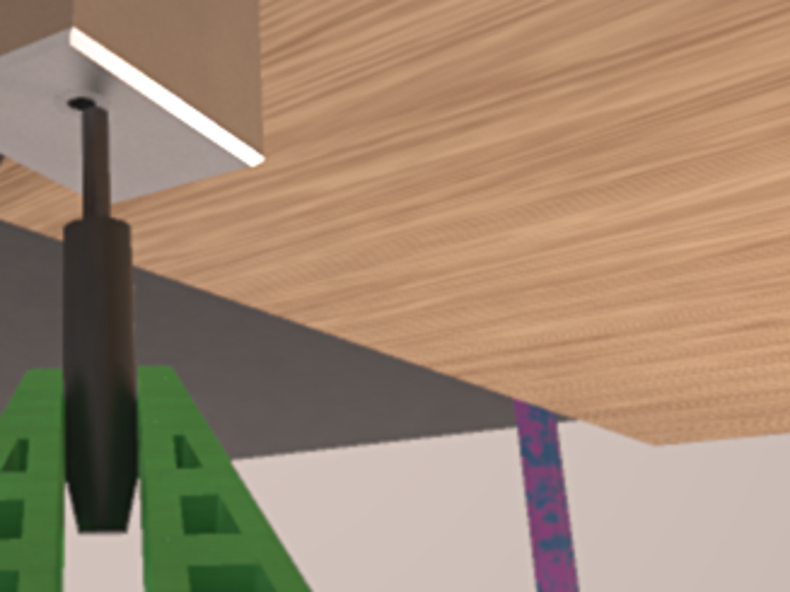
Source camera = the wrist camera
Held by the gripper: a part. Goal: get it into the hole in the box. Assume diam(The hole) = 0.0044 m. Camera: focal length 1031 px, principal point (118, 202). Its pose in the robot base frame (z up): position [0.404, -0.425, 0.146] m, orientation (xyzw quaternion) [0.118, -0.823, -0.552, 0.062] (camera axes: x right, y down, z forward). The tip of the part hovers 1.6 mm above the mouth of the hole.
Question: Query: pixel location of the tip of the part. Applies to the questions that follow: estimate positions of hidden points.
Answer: (95, 110)
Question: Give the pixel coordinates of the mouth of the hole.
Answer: (81, 103)
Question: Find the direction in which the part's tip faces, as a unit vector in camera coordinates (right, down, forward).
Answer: [-0.03, -0.93, 0.37]
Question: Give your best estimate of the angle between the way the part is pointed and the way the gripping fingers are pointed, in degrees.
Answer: 29.1°
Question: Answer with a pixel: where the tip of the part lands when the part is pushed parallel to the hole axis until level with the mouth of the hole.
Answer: (95, 100)
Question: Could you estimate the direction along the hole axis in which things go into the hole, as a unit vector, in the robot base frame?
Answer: [0.00, 0.00, -1.00]
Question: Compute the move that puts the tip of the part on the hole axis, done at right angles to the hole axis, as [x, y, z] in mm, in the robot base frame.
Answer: [1.6, 1.6, 0.0]
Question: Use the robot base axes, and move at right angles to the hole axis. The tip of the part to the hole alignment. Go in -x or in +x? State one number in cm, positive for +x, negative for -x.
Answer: 0.2
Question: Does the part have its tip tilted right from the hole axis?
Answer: no
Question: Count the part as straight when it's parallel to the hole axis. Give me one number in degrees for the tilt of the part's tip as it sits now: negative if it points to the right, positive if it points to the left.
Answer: +3.1°
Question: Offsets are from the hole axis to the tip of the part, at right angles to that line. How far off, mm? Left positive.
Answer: -2 mm
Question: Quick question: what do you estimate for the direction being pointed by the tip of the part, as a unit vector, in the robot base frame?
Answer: [0.05, 0.00, -1.00]
